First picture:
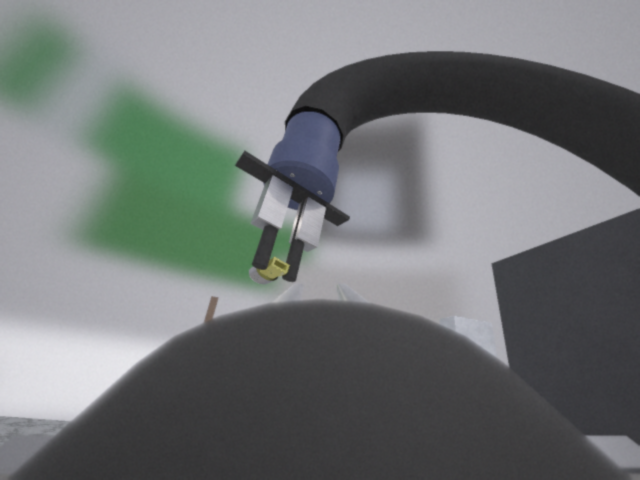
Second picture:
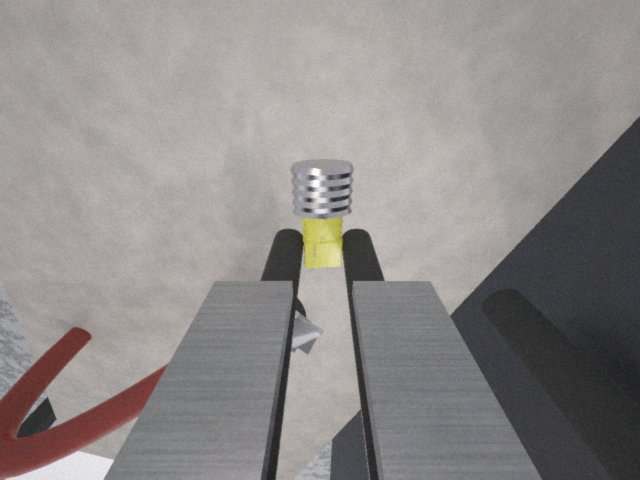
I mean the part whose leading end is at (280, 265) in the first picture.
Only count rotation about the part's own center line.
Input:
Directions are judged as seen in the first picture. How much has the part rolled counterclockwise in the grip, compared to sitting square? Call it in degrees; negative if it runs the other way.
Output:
-5
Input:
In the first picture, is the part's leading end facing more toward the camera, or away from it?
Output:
Toward
